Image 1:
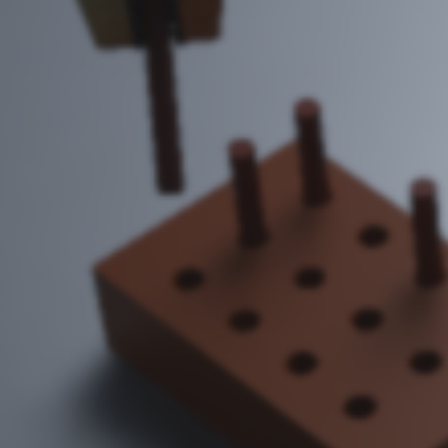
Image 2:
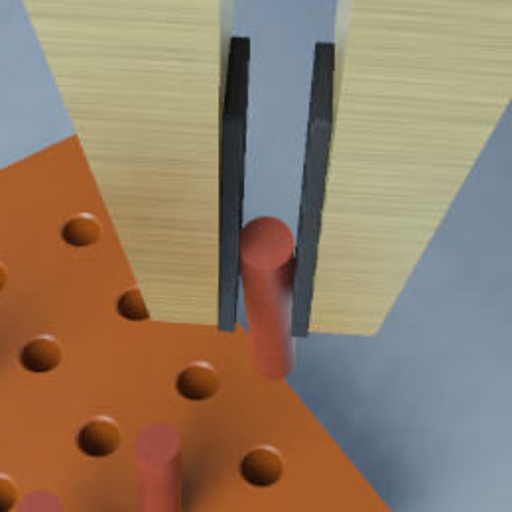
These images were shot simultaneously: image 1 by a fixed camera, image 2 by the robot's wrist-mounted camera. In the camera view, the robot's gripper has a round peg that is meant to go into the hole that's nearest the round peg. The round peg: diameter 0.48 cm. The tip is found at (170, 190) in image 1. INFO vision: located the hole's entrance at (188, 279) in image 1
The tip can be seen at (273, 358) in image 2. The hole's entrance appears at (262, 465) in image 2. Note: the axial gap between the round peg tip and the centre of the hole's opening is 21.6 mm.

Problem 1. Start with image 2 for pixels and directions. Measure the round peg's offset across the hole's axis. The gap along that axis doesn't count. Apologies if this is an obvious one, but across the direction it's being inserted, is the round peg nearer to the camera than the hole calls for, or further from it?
further
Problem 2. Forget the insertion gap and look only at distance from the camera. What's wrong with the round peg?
Too far from the camera.
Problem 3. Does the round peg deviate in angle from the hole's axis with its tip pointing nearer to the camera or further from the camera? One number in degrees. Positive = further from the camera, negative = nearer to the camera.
18
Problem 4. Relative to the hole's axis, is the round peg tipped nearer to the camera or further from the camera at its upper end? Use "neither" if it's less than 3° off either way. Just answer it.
nearer
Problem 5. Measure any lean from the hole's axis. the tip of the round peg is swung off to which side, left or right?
right
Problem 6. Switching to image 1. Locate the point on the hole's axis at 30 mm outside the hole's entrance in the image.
(166, 143)
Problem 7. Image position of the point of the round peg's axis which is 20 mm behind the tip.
(161, 75)
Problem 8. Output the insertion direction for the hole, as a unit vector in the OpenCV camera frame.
[0.00, 0.67, 0.74]
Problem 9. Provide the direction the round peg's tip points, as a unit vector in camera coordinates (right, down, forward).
[0.00, 0.87, 0.50]
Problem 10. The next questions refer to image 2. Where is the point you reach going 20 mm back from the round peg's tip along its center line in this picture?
(270, 305)
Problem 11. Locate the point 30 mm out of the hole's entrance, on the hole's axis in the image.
(272, 329)
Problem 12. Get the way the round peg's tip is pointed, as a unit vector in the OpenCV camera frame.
[0.04, 0.31, 0.95]
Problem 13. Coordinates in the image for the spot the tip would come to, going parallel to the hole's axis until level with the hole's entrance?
(265, 453)
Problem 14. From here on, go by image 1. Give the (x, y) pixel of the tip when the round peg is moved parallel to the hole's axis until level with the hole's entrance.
(186, 286)
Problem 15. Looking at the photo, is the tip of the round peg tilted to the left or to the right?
To the left.
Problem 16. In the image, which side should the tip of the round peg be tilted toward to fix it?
Right
